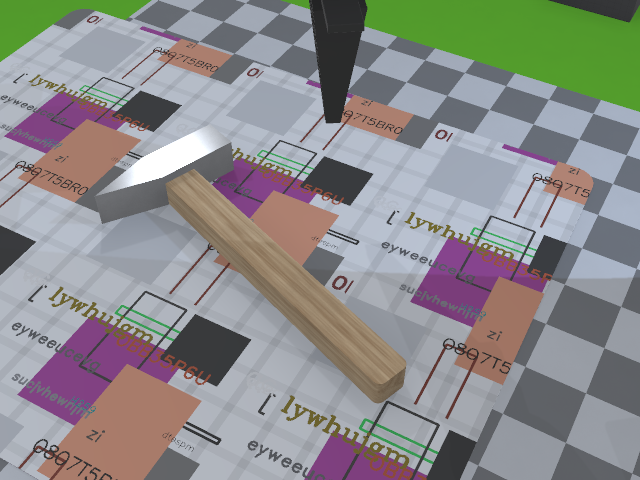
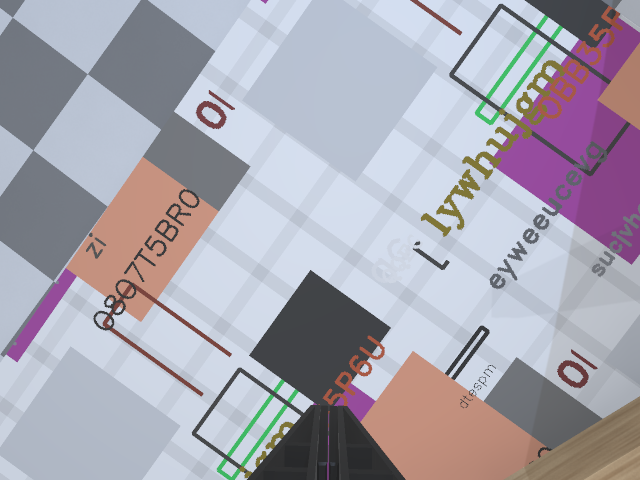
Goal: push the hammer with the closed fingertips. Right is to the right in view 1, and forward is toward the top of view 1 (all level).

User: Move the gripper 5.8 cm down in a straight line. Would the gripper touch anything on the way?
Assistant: No
